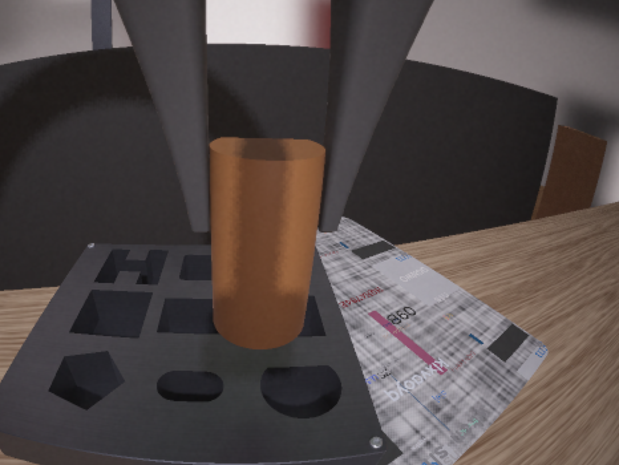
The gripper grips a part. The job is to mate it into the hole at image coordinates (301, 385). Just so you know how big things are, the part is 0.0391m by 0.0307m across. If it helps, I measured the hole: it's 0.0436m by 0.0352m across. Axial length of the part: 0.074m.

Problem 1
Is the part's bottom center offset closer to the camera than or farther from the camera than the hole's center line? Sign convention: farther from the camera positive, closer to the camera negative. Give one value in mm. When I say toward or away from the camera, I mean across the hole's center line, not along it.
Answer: -6
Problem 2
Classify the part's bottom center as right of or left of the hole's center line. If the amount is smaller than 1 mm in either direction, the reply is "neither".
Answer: Left
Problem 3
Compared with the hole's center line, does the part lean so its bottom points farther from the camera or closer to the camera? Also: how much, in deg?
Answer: 0°
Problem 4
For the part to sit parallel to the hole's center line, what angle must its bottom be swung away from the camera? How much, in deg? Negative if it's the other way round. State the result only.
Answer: 0
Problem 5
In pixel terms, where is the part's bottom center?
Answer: [258, 317]
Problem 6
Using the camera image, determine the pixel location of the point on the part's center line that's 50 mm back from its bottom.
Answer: [264, 209]
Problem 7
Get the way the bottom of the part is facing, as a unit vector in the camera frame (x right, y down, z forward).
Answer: [-0.01, 0.90, 0.43]
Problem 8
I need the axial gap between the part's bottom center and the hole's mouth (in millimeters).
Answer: 50 mm
